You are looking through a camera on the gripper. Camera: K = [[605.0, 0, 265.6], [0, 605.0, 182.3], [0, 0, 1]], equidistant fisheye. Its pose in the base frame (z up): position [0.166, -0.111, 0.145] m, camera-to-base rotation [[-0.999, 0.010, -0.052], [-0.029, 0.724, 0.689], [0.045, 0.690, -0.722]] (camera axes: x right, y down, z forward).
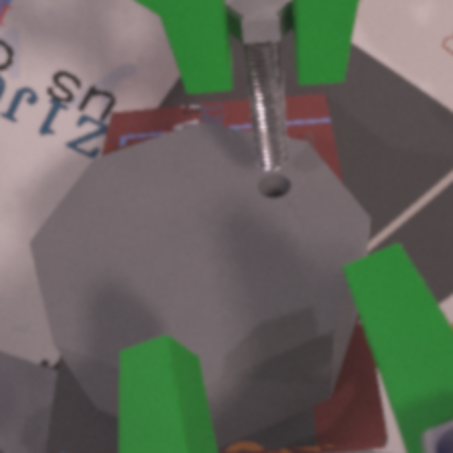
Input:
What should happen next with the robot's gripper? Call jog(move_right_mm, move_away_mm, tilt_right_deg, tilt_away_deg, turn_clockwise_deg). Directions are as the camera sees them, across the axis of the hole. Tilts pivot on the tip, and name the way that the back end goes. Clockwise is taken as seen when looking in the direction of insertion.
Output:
jog(0.0, 0.1, 0, 0, 0)

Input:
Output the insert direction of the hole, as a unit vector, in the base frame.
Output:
[-0.09, 1.00, 0.00]

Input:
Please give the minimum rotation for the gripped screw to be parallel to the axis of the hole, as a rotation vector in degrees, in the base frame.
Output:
[0, 0, 0]

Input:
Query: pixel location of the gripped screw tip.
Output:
(272, 160)

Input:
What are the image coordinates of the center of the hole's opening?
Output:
(274, 185)

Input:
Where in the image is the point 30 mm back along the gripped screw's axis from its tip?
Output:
(259, 13)

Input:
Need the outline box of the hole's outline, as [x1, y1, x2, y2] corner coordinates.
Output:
[257, 174, 291, 198]

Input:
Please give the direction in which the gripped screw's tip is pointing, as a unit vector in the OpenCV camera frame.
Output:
[0.07, 0.72, 0.69]

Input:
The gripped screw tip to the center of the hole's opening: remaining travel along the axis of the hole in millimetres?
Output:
6.6 mm

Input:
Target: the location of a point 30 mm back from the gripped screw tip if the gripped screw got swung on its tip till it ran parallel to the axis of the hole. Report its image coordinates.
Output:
(260, 13)

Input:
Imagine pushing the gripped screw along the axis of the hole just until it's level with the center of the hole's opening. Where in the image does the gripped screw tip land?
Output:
(274, 186)
